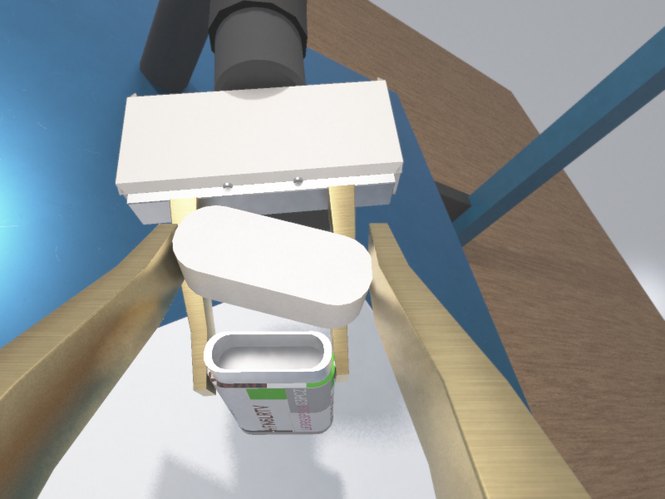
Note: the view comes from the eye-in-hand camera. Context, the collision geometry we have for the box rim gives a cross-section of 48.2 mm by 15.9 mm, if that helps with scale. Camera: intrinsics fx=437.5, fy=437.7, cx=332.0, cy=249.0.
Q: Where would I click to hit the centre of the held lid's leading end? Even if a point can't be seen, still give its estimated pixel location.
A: (274, 280)

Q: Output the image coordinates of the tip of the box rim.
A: (268, 351)

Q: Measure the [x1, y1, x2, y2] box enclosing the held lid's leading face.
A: [184, 237, 364, 329]

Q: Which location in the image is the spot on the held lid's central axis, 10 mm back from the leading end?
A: (274, 263)

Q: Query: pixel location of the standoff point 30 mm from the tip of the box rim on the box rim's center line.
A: (258, 314)

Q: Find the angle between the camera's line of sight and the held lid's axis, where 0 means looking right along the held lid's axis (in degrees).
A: 28

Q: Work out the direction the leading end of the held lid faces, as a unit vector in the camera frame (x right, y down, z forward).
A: [-0.09, 0.53, 0.84]

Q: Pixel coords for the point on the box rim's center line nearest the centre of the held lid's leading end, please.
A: (251, 288)

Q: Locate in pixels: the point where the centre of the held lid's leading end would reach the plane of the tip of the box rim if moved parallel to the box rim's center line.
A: (286, 344)

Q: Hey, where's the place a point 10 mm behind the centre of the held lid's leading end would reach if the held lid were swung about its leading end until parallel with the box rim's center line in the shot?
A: (271, 262)

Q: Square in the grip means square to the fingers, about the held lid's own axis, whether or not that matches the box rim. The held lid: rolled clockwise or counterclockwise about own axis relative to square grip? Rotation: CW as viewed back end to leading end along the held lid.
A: Clockwise

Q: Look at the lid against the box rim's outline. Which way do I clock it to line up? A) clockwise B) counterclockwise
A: B

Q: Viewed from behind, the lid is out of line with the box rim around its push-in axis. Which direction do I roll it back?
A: Counterclockwise

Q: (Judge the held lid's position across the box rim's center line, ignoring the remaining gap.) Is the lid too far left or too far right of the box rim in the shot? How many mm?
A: Right, 7.2 mm

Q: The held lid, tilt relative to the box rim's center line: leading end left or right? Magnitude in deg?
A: 4 deg left

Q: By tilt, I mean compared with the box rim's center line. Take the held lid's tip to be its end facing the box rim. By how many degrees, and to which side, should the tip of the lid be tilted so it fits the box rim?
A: 4° to the right

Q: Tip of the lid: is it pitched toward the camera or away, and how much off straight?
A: Away, 4°

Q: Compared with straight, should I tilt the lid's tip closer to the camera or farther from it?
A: Closer to the camera.

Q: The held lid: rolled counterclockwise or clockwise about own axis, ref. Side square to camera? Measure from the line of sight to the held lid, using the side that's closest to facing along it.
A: Clockwise
